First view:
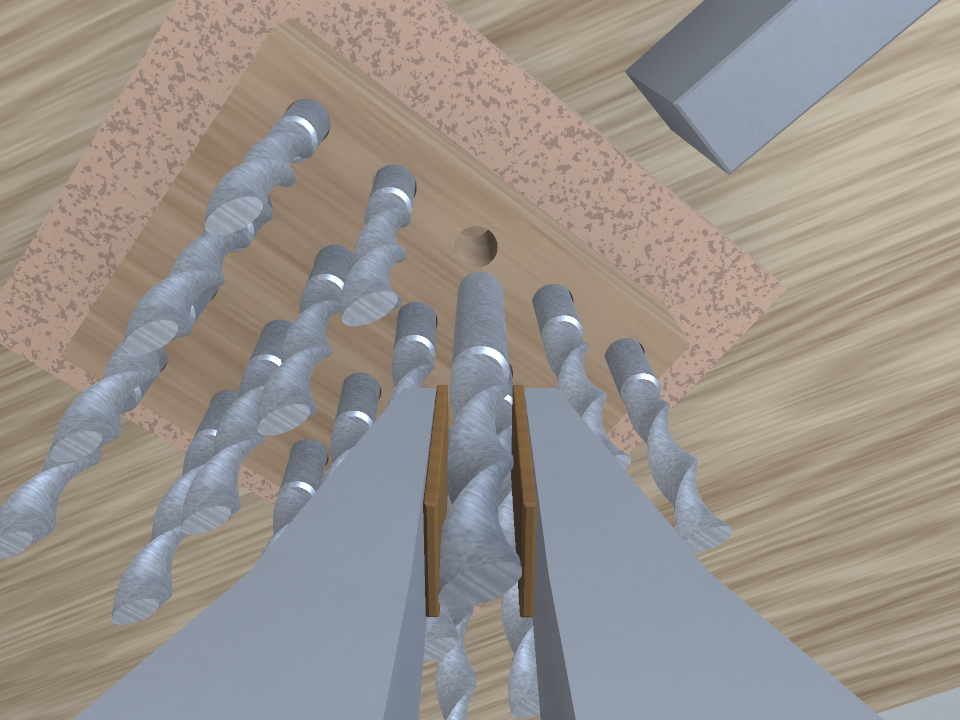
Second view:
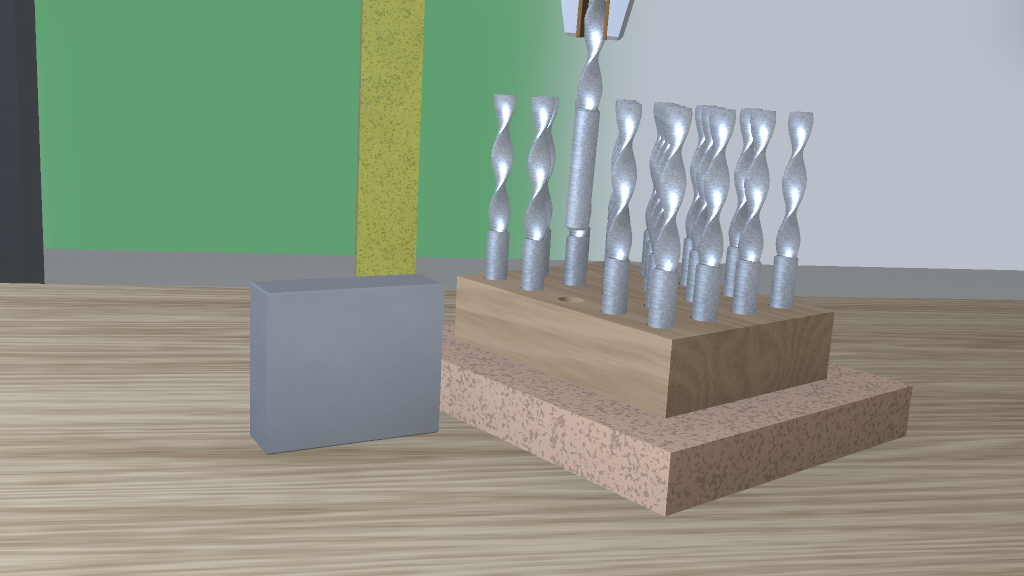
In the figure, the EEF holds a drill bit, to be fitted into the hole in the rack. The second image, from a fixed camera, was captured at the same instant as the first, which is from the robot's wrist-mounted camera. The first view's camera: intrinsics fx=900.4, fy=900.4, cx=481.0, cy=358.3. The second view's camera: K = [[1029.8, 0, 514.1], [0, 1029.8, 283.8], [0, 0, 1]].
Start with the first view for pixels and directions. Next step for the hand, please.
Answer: Swing the drill bit's rear end 3° away from the viewer, pivoting on its leading end. Move the drill bit 0.8 mm toward the viewer. Then slide it straight in.
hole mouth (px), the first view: (475, 247)
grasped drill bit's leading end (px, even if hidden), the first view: (480, 291)
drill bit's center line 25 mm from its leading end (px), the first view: (480, 339)
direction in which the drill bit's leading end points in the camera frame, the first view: [0.00, -0.36, 0.93]
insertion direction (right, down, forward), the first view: [-0.04, -0.41, 0.91]
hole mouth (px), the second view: (571, 299)
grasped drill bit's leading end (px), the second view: (576, 228)
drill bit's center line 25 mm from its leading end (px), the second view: (583, 153)
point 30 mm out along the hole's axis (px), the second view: (577, 211)
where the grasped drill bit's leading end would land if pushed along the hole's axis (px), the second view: (571, 299)
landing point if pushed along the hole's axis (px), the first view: (475, 250)
